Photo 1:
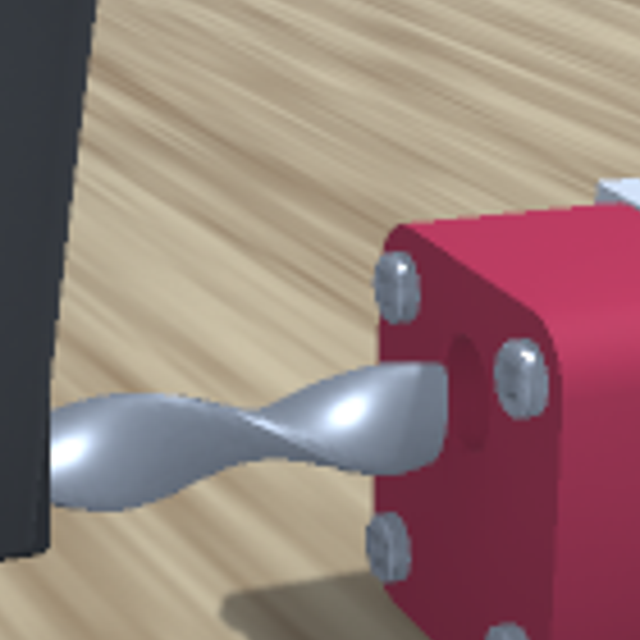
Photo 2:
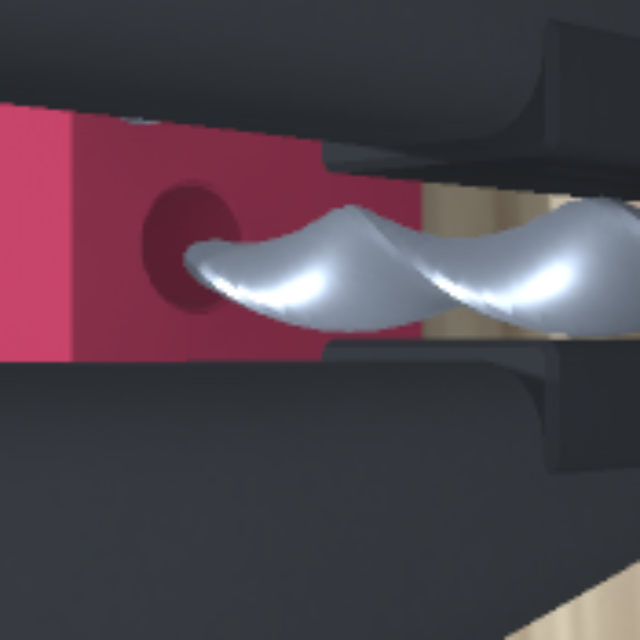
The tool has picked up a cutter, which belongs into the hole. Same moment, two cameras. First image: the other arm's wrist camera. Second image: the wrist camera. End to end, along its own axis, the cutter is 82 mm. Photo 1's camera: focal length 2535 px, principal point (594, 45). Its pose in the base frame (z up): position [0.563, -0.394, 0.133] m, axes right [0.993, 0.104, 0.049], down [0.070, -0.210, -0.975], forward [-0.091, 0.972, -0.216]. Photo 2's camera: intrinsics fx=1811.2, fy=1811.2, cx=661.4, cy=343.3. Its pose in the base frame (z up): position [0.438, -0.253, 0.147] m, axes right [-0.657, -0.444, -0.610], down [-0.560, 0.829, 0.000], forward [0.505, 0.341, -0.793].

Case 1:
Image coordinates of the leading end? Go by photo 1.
(436, 413)

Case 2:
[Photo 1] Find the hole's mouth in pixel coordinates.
(463, 394)

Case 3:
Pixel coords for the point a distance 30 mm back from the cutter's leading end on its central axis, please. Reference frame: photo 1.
(84, 456)

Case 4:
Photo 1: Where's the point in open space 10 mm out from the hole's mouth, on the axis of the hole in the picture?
(351, 409)

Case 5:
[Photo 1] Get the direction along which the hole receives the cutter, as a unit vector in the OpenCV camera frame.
[0.88, -0.06, 0.47]

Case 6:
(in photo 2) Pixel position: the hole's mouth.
(197, 247)

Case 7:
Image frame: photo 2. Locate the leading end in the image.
(232, 269)

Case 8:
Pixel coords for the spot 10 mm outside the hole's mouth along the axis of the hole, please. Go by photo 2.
(284, 242)

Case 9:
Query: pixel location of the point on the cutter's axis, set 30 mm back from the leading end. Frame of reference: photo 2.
(520, 266)

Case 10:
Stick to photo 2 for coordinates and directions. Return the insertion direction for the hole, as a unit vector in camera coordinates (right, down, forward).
[-0.79, 0.00, 0.61]

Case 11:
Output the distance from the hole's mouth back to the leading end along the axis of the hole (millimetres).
2 mm

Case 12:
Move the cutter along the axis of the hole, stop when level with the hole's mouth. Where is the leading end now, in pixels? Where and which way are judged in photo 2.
(219, 270)

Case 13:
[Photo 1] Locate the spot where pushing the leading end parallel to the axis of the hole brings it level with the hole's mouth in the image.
(453, 410)

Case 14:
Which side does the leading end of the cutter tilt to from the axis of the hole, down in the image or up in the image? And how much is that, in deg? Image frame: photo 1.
down, 1 degree

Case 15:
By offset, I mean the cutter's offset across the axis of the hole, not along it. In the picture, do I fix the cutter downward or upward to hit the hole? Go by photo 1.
Fix it upward in the picture.

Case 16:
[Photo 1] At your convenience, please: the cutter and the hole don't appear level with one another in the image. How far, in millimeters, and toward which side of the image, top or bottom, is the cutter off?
Toward the bottom, 1 mm

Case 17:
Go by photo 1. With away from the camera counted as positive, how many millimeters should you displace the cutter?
-2 mm

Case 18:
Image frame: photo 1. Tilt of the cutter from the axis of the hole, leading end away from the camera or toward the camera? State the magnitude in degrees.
toward, 1 degree

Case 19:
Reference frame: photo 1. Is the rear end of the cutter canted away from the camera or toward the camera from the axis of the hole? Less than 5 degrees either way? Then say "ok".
ok

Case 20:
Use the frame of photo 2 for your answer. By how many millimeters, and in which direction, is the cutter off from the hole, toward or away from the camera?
2 mm away from the camera
